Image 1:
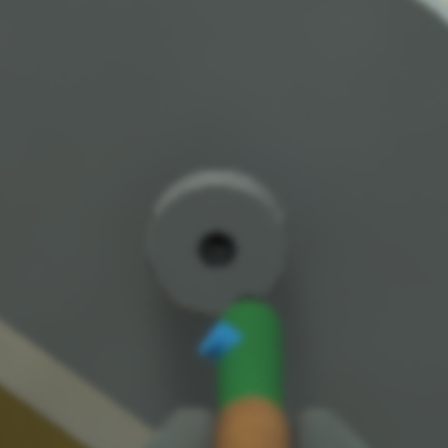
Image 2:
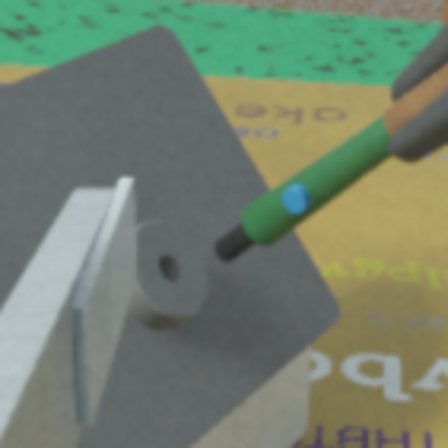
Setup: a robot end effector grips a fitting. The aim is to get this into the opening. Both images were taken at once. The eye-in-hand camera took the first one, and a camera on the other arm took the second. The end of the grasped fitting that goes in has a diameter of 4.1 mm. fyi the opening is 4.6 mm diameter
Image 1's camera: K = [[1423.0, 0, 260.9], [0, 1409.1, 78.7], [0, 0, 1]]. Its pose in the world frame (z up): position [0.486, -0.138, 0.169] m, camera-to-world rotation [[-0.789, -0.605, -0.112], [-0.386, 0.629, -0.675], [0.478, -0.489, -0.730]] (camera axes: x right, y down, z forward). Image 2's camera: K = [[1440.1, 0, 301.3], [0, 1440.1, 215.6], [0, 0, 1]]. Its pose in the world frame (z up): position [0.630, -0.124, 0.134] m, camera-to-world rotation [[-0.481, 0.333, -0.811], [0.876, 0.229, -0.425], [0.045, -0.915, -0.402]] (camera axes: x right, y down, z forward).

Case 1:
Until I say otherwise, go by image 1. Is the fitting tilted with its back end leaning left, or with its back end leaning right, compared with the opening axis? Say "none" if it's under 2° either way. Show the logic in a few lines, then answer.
Tip at (248,311)
30 mm back along its center line: (250,394)
If it were straight, that would be at (245,420)
The difference has a component of 3.3 px right
At about 10.71 px/mm, that's 3.3 / 10.71 = 0.3 mm
Its back end leans asin(0.3 / 30) = 1° that way, so its tip points left
Final answer: none
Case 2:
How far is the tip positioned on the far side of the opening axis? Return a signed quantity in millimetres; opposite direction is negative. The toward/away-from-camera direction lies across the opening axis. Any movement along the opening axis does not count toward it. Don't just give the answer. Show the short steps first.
Image 1: tip at (248,311), opening at (217,249)
Image 2: tip at (223,251), opening at (170,268)
Let g be the gap along the axis, d the offset away from image 1's camera, and s the offset to the right in image 1
s ≈ 4.0 mm
In image 1 it looks 6.7 mm out along the axis: 0.3 g + 0.95 d - 0.04 s = 6.7
In image 2 it looks 8.7 mm out along the axis: 0.75 g + 0.39 d + 0.53 s = 8.7
Solving: g = 6.0 mm, d = 5.3 mm
Final answer: 5.3
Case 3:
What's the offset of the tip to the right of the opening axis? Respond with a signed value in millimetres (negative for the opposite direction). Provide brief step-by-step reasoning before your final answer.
Tip at (248,311), opening at (217,249)
Gap along the axis ≈ 5.9 mm
Pushed straight in, it lands at (248,294)
Its miss has a component of 34.3 px right
Scale that way ≈ 8.48 px/mm
Offset = 34.3 / 8.48 = 4.0 mm
Final answer: 4.0
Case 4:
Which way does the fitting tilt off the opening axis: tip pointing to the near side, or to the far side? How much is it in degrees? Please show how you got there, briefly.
If it were straight, the fitting would be seen about 20° from end-on
It's seen about 15° from end-on
Its back end leans 20 - 15 = 5° to the near side, so its tip points to the far side
Final answer: far side, 5°
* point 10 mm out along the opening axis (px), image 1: (214,276)
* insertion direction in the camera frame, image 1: [0.00, -0.18, 0.98]
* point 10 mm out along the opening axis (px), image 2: (212,243)
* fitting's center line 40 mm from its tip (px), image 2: (397,128)
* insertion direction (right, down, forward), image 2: [-0.71, 0.40, 0.58]
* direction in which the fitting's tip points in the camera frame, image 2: [-0.65, 0.45, 0.62]
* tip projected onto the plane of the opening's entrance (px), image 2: (198,265)
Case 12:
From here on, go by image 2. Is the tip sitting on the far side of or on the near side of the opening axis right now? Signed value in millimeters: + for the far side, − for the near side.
6.4
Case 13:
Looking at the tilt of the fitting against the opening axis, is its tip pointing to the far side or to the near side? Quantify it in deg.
far side, 2°
